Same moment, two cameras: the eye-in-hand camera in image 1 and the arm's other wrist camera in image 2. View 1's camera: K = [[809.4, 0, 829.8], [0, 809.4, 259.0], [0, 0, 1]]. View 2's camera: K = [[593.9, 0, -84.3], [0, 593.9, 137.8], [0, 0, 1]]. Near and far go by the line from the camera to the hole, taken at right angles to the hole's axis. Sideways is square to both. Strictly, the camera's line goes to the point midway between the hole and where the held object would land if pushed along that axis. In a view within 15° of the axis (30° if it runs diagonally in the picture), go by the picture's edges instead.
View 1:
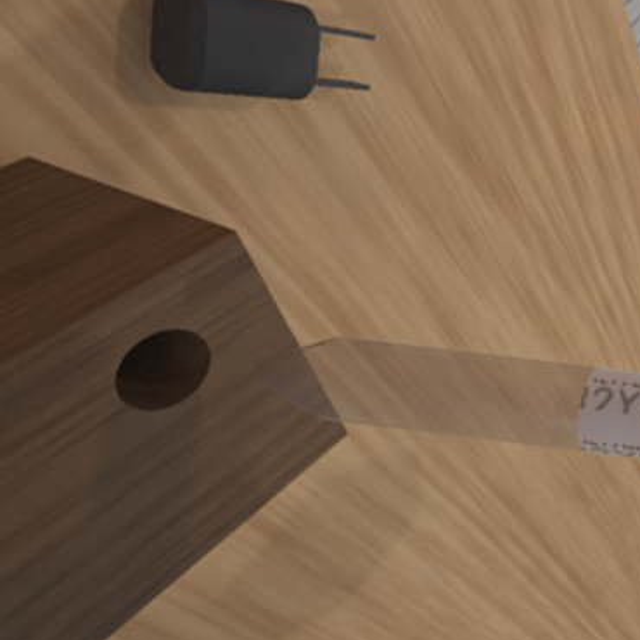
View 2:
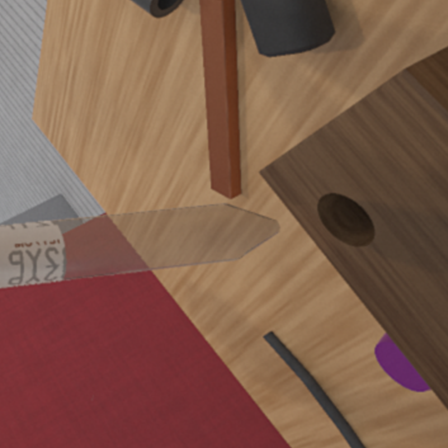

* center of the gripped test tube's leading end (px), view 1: (261, 369)
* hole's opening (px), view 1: (165, 370)
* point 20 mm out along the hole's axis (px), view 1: (248, 408)
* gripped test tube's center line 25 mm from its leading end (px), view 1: (413, 387)
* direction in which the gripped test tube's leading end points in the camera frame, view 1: [-0.99, -0.11, 0.02]
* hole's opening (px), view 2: (344, 219)
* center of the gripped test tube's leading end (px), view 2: (274, 226)
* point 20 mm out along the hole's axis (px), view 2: (278, 257)
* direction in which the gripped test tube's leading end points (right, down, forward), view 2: [0.99, -0.08, 0.13]
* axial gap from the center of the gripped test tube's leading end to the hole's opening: 1.52 cm
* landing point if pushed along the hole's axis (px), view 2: (324, 199)
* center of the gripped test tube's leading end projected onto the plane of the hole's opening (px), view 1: (198, 341)
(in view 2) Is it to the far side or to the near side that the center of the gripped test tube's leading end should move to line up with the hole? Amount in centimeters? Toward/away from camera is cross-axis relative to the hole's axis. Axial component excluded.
0.08 cm to the near side
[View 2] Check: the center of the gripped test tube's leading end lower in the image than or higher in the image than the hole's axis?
higher
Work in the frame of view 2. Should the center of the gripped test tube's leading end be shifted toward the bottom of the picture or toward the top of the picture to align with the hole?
down
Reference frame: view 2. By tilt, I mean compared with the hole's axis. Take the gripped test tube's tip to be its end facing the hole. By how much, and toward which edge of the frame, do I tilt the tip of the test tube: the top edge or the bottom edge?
18.9° toward the top edge
